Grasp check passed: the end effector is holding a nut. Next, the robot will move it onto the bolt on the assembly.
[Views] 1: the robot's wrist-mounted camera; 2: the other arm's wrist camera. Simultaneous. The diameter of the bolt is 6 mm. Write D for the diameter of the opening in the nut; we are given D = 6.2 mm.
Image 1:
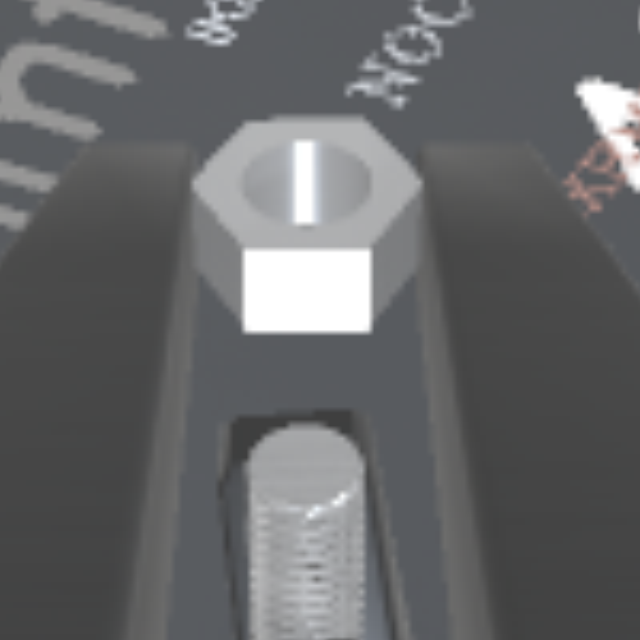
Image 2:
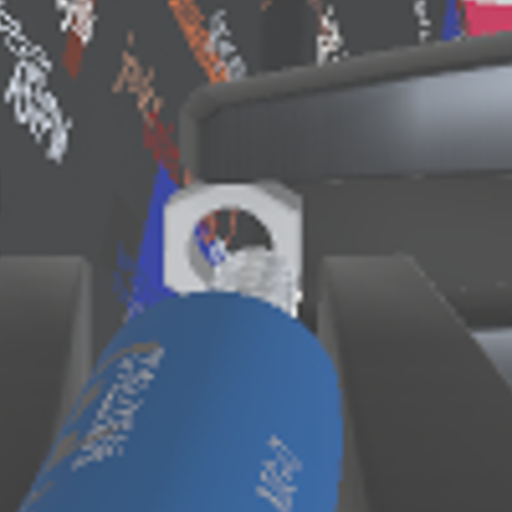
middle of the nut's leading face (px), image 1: (307,265)
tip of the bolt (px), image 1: (305,464)
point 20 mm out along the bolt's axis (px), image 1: (303,144)
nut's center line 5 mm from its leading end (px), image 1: (306,184)
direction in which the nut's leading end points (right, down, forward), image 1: [0.00, 0.85, 0.53]
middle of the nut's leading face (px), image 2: (230,250)
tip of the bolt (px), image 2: (255,290)
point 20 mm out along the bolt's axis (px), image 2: (277,218)
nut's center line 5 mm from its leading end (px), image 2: (237,233)
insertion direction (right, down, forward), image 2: [-0.08, 0.15, -0.98]
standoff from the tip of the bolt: 11 mm
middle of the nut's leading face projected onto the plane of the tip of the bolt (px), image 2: (215,290)
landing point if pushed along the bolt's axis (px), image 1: (307,426)
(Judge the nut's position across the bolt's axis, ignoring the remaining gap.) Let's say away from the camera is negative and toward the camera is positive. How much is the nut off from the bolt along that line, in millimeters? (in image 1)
-3 mm
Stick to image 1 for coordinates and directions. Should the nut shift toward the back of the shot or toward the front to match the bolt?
Toward the front
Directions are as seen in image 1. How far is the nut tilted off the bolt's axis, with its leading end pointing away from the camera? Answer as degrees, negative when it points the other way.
0
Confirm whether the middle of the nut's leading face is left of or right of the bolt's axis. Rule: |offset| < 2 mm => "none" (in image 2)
left
